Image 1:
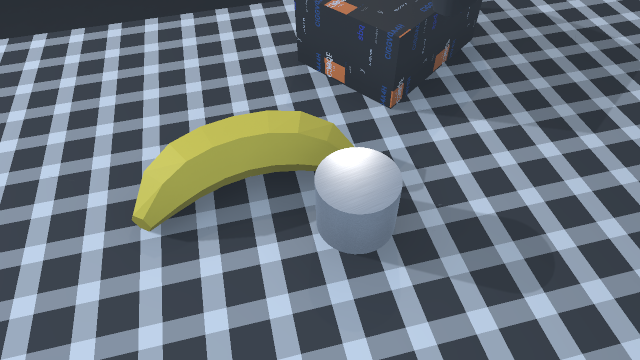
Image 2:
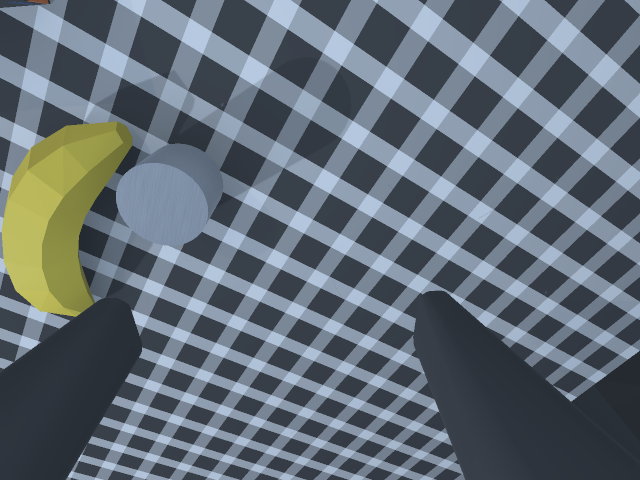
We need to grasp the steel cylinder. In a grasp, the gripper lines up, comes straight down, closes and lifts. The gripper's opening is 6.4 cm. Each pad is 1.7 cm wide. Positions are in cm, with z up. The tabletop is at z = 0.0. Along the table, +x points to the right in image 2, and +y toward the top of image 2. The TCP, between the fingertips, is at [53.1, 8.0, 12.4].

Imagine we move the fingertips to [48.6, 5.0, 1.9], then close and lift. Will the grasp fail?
Yes
